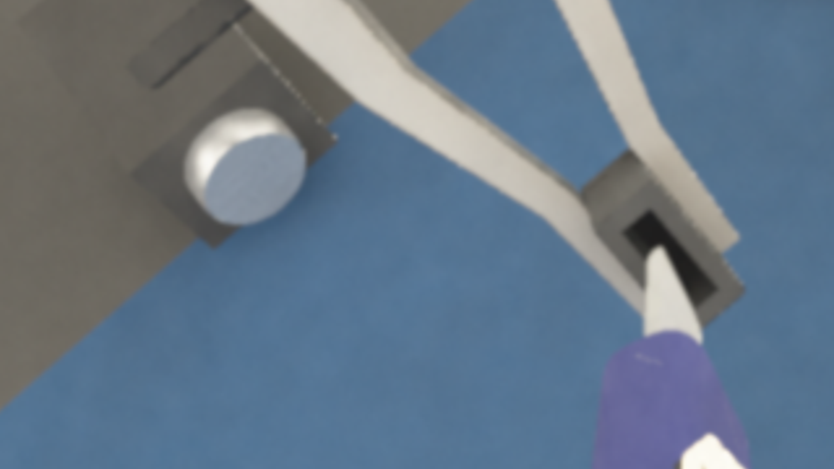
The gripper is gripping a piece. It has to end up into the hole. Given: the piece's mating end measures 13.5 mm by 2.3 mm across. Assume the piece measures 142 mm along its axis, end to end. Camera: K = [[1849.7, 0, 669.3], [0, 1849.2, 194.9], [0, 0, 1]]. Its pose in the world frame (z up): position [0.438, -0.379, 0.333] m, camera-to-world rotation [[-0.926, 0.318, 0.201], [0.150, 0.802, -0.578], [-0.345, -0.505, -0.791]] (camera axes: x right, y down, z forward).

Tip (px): (674, 281)
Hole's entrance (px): (670, 260)
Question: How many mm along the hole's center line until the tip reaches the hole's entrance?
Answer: Hard to tell when looking along the axis: about 2 to 32 mm. A side view would help.
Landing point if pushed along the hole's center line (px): (670, 274)
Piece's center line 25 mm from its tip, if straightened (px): (690, 312)
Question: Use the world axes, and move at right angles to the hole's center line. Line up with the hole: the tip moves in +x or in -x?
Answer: -x
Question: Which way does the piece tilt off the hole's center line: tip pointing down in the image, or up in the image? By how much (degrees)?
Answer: 4 degrees up
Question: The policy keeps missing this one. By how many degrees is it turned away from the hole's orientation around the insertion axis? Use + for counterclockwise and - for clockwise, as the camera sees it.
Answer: -14°
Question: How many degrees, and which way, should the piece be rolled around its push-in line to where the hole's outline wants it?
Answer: 14° counterclockwise.
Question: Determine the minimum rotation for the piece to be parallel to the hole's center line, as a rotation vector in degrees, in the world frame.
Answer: [2, -4, 5]
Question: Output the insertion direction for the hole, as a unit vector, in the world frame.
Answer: [0.24, -0.69, -0.68]
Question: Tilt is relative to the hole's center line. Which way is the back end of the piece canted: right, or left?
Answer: It's canted left.
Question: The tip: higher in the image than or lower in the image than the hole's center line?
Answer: Lower
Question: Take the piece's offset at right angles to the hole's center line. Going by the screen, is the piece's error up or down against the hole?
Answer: The error is down on the screen.
